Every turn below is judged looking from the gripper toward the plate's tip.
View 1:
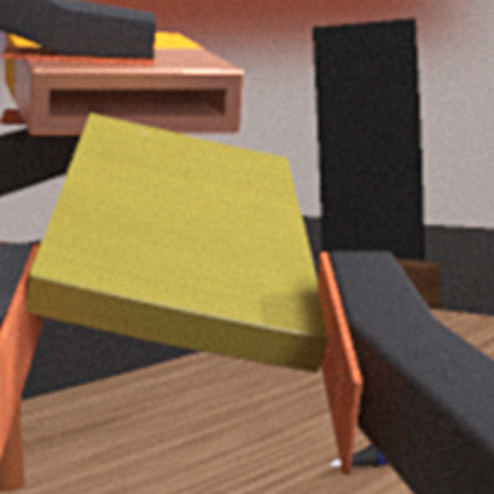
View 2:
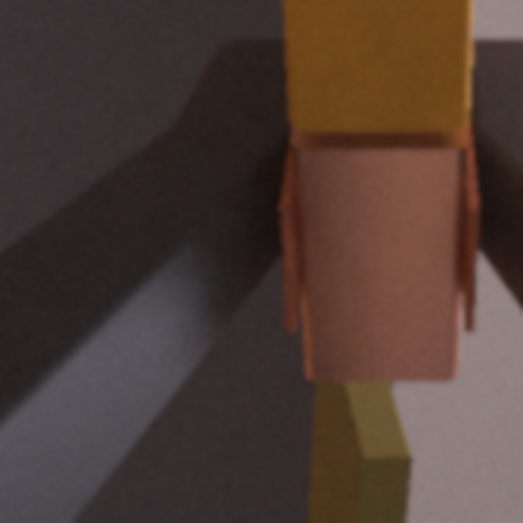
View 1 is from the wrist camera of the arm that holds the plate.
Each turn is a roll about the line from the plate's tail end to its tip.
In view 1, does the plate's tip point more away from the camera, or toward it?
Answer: Away
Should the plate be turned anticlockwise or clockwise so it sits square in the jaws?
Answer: Anticlockwise
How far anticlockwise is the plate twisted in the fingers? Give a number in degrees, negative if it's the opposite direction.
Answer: -11.8
